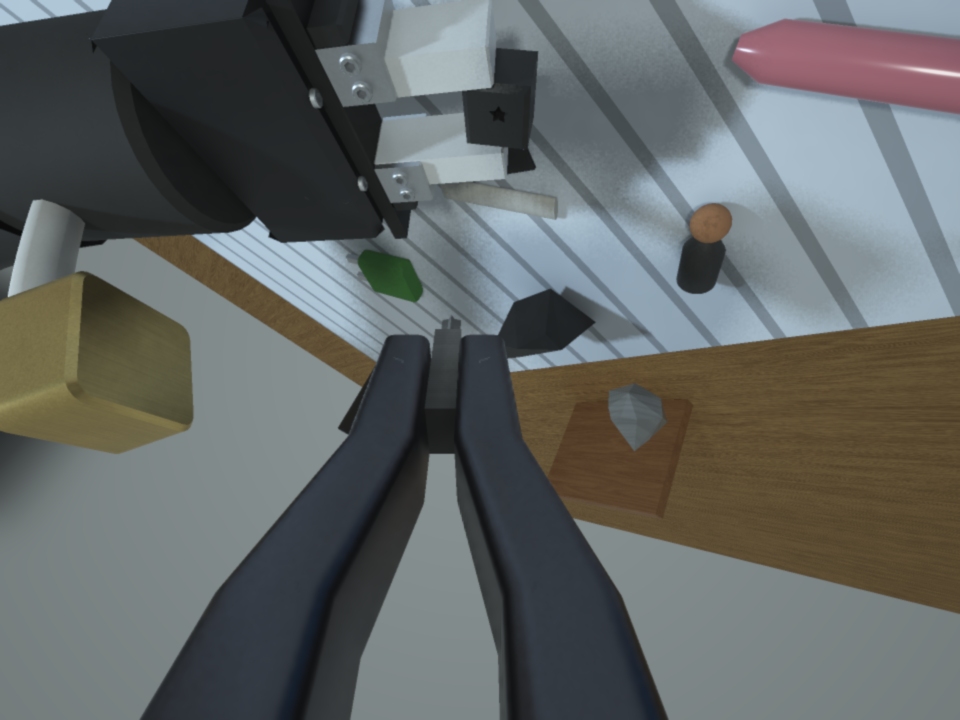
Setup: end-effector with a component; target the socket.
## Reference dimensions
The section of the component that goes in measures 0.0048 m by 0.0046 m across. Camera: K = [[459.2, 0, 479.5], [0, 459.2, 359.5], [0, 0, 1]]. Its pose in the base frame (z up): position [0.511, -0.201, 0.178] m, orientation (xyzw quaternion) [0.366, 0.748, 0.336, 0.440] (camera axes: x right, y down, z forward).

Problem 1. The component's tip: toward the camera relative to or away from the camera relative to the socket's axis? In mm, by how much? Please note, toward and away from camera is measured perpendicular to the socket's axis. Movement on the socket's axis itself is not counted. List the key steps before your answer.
Leading end at (451, 322), socket at (498, 115)
Gap along the axis ≈ 67.7 mm
Pushed straight in, it lands at (497, 128)
Its miss has a component of 13.5 px away from the camera
Scale that way ≈ 2.7 px/mm
Offset = 13.5 / 2.7 = 5.0 mm
=> Away, 5.0 mm

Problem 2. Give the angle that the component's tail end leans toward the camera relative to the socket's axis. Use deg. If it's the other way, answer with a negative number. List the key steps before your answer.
If it were straight, the component would be seen about 66° from end-on
It's seen about 35° from end-on
Its tail end leans 66 - 35 = 31° toward the camera, so its leading end points away from the camera
=> 31

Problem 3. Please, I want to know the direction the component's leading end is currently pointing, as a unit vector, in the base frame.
[0.54, -0.18, -0.82]

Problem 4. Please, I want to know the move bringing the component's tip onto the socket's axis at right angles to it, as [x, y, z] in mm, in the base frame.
[-4.8, -1.5, 0.3]

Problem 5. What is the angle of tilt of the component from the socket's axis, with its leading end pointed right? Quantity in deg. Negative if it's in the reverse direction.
-5

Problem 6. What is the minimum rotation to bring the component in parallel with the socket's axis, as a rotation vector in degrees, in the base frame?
[-2, 31, -8]

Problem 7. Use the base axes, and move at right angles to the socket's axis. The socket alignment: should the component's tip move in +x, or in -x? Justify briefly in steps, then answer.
Move right ≈ -0.5 mm, along [-0.21, 0.95, -0.24]
Move away from the camera ≈ -5.0 mm, along [0.98, 0.20, -0.03]
x: -0.5 × -0.21 + -5.0 × 0.98 = -4.8 mm
=> -x
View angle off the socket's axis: 42°
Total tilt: 32°
